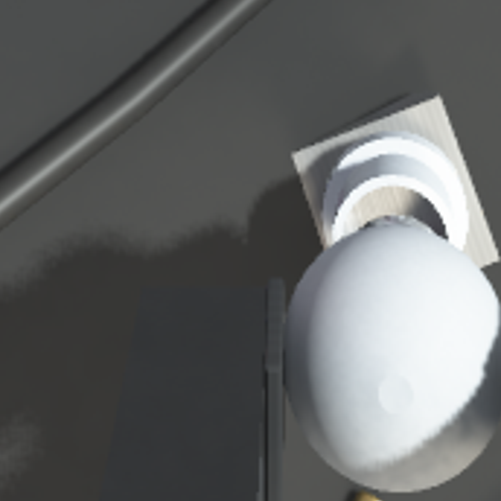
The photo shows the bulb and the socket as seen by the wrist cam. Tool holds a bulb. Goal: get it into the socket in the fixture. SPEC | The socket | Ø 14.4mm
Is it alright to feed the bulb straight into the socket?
Yes. It's lined up and straight, so slide it straight in.
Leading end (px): [395, 273]
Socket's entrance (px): [394, 243]
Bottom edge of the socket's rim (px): [395, 303]
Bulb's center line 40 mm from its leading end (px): [395, 390]
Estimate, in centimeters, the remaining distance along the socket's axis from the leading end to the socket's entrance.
Can't tell exactly when looking along the axis: probably 0.00 to 2.10 cm. A side view would help.
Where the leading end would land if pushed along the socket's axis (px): [394, 242]
